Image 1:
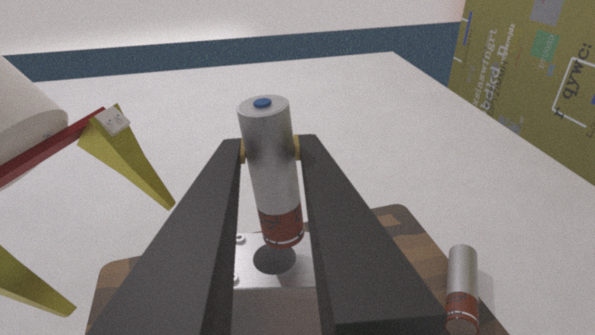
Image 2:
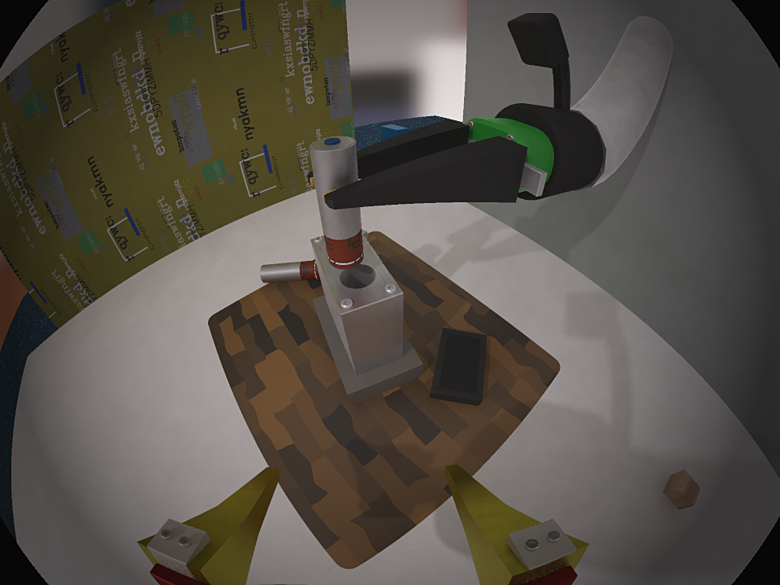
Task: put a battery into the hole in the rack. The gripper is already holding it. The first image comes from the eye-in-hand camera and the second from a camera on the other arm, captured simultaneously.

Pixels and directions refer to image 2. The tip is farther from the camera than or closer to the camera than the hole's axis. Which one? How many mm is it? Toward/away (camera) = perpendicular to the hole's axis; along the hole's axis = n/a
4.1 mm farther

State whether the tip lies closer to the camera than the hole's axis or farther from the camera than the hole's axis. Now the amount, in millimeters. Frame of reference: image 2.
4.1 mm farther

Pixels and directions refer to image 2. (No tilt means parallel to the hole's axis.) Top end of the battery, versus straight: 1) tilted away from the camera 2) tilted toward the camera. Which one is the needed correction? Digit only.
1
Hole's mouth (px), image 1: (274, 257)
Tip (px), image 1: (283, 234)
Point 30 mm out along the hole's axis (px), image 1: (270, 212)
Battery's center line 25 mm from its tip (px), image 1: (277, 194)
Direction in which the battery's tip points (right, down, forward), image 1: [0.09, 0.83, 0.56]
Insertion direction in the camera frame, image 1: [0.02, 0.83, 0.55]
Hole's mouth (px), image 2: (357, 275)
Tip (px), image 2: (346, 257)
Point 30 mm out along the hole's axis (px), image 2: (352, 235)
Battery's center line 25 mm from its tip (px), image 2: (341, 222)
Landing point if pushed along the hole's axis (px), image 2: (348, 272)
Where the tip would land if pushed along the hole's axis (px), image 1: (284, 251)

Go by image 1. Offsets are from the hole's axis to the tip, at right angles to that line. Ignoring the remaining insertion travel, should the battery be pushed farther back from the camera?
No.

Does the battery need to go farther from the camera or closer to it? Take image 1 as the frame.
Closer to the camera, by 3.5 mm.
